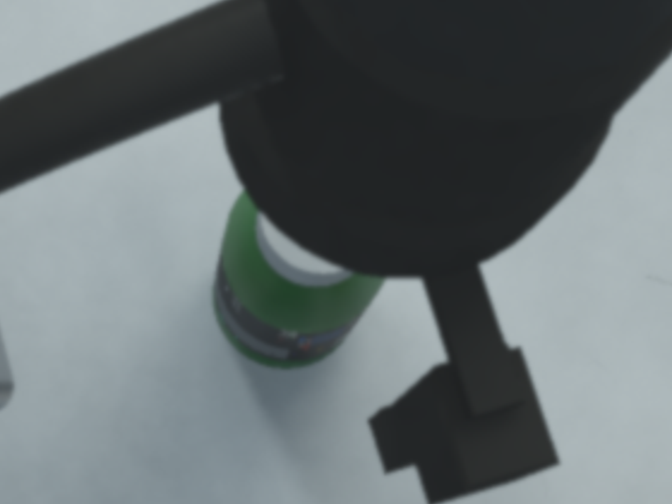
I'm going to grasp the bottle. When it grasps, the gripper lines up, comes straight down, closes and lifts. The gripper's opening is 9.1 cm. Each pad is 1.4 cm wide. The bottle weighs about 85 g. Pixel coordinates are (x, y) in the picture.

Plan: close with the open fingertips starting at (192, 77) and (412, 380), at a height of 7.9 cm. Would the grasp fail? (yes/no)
no
